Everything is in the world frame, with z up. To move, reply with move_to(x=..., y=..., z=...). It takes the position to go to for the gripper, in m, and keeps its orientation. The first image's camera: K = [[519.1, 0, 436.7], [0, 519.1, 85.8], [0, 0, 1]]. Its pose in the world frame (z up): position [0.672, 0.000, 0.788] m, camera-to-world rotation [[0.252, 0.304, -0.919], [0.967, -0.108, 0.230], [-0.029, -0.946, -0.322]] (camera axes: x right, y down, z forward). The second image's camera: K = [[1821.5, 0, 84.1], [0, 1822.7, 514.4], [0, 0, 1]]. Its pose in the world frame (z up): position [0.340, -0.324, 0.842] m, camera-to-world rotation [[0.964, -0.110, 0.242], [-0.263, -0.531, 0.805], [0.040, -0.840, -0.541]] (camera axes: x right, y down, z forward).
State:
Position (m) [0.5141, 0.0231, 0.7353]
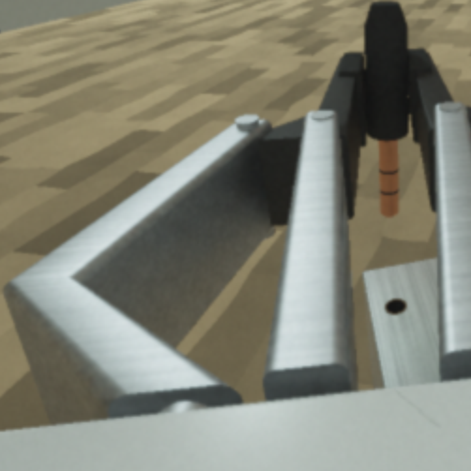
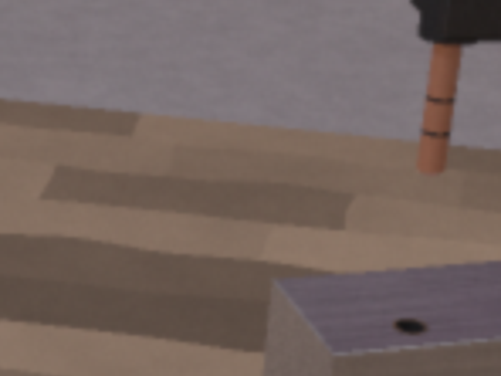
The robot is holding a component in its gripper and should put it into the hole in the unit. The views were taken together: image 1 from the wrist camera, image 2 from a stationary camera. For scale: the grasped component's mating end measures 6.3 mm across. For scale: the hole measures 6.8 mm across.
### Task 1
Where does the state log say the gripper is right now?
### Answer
[0.5141, 0.0231, 0.7353]
